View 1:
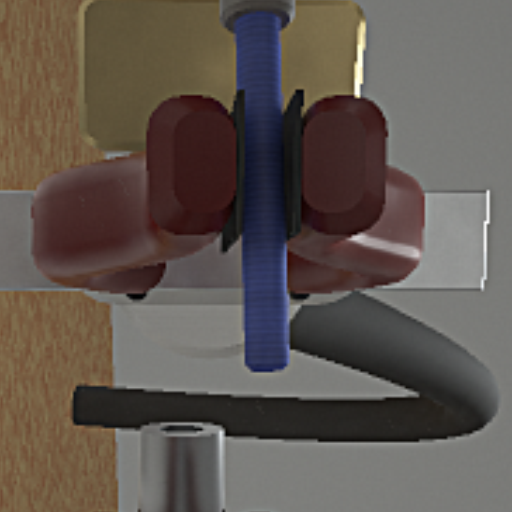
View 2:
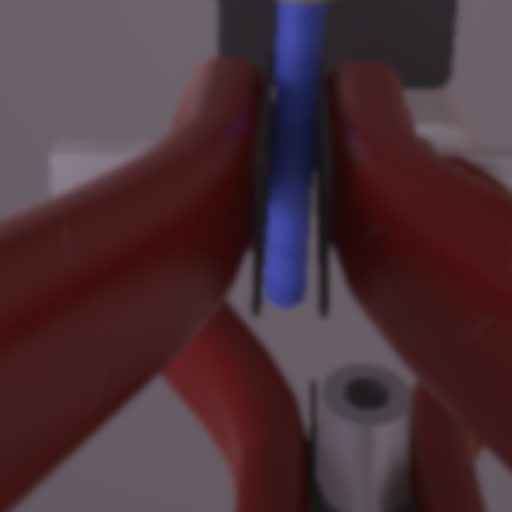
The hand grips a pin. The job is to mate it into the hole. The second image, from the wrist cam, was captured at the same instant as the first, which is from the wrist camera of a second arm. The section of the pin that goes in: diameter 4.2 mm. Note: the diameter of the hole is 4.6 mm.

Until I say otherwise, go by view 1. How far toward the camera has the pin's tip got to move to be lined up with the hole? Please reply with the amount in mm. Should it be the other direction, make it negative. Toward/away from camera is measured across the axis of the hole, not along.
-4.8
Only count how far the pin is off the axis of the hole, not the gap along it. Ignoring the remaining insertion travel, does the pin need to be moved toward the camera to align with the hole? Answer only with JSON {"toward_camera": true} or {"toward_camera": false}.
{"toward_camera": false}
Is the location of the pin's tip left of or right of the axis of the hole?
Right
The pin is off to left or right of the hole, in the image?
Right
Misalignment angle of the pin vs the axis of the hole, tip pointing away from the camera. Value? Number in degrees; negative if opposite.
-6
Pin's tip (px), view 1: (267, 371)
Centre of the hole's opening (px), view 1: (181, 428)
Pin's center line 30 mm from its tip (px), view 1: (258, 55)
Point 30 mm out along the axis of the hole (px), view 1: (181, 129)
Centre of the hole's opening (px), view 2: (366, 393)
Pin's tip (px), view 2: (285, 299)
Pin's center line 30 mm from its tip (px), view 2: (300, 24)
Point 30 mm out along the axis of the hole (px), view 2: (377, 98)
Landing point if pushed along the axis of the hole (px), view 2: (283, 356)
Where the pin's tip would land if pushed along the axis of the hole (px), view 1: (266, 437)
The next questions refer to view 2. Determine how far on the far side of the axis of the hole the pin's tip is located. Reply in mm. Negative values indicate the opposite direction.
4.9
